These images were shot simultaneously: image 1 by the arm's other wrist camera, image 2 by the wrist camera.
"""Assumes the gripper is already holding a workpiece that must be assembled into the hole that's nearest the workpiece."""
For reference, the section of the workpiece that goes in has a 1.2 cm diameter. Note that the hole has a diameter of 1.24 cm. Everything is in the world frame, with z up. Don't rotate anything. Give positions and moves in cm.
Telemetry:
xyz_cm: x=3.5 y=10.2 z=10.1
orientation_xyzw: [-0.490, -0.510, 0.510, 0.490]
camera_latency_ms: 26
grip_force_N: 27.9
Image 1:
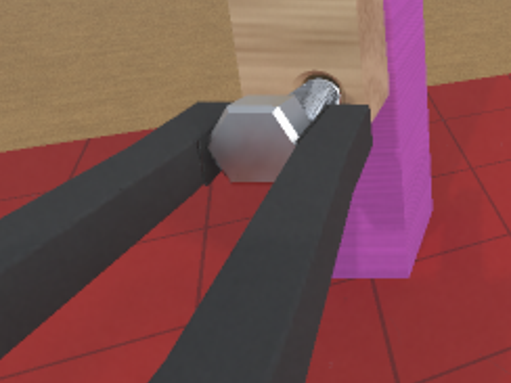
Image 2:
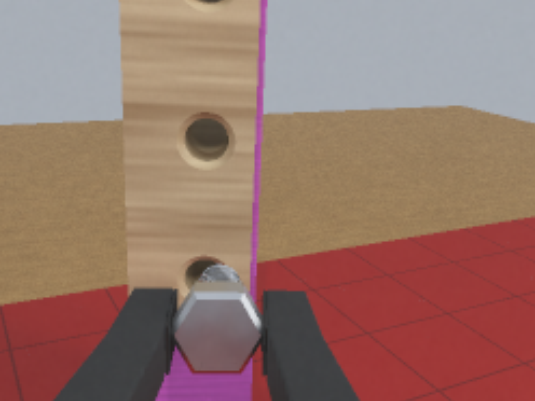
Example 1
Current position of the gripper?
x=3.5 y=10.2 z=10.1
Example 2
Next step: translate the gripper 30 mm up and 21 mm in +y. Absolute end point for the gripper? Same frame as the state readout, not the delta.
x=3.5 y=12.3 z=13.1
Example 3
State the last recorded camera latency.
26 ms
